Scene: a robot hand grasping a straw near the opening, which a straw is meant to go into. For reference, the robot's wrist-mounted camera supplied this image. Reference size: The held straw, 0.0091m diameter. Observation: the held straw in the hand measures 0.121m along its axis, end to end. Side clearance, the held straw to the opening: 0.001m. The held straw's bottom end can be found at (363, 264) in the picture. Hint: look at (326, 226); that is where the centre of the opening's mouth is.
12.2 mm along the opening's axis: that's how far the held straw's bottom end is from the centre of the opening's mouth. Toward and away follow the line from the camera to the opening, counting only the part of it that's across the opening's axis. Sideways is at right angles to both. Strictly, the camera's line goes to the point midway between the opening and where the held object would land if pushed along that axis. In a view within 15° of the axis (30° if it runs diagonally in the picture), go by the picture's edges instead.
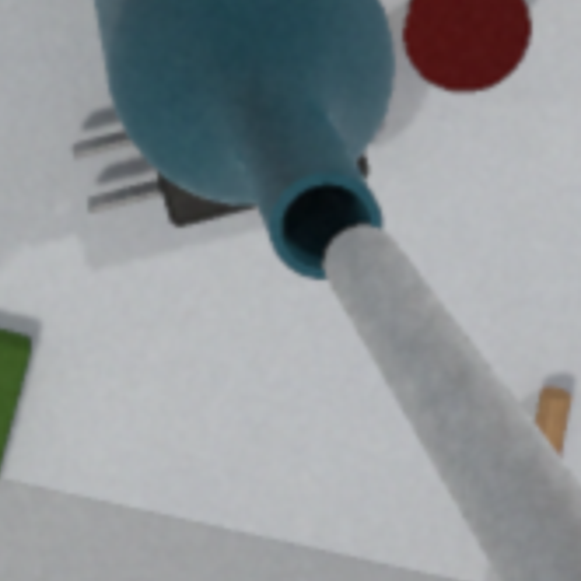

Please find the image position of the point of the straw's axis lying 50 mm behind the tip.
(483, 445)
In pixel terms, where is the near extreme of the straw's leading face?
(347, 229)
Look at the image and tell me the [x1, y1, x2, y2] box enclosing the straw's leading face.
[324, 226, 403, 302]
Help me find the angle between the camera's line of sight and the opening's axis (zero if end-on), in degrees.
24.5°
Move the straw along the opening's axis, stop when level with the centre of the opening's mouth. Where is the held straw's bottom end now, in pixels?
(343, 223)
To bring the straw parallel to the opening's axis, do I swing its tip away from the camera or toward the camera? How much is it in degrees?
toward, 5.8°
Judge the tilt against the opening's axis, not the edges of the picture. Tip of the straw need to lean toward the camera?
Yes
